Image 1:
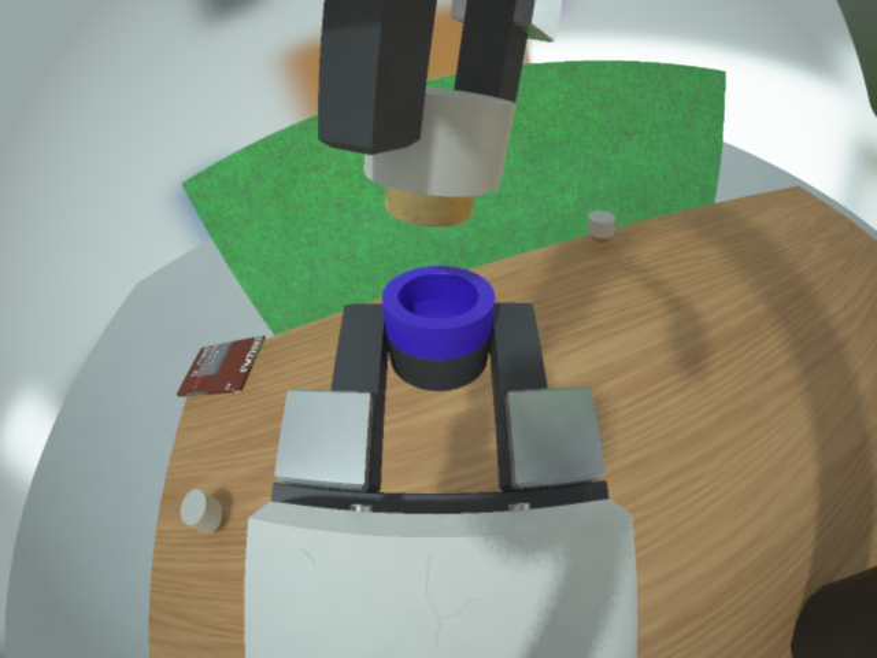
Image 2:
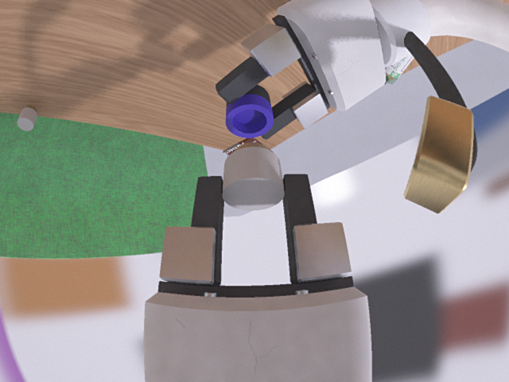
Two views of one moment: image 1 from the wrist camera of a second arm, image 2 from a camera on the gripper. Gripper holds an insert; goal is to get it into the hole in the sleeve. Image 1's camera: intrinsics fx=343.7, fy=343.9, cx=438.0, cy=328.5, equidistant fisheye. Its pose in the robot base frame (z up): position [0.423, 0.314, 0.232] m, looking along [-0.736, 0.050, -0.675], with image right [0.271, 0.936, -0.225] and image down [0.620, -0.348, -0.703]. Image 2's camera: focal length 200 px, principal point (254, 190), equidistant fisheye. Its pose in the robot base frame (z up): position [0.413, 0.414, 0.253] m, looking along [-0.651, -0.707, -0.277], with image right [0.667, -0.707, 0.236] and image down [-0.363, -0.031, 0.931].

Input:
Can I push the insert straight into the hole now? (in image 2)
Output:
No. Swing the insert's rear end 7.6 degrees away from the camera, pivoting on its leading end. Move the insert 2.9 mm towards the camera. Then guide it straight in.
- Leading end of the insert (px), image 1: (428, 208)
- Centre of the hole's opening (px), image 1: (438, 293)
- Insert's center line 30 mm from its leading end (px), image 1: (441, 97)
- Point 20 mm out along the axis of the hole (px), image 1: (438, 231)
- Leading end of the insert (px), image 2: (251, 154)
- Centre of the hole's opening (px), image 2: (249, 122)
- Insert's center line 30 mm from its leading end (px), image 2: (253, 194)
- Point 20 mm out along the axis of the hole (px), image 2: (251, 144)
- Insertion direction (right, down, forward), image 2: [-0.06, -0.90, 0.43]
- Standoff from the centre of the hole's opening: 26.2 mm
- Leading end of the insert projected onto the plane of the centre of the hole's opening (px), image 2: (249, 125)
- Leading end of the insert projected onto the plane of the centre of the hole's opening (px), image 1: (430, 290)
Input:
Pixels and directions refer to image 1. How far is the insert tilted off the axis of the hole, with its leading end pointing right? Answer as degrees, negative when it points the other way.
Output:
-7.0
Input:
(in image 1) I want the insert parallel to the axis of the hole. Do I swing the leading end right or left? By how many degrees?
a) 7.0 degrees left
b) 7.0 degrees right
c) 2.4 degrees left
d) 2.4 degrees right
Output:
b
